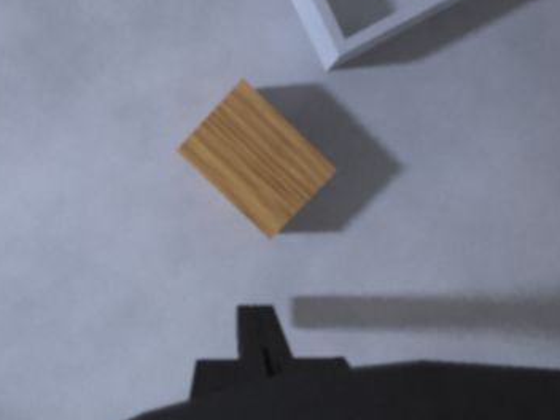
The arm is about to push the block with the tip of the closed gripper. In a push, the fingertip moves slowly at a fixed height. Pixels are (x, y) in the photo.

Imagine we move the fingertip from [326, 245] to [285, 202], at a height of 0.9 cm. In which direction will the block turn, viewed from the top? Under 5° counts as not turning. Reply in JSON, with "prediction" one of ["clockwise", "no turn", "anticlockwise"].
{"prediction": "no turn"}
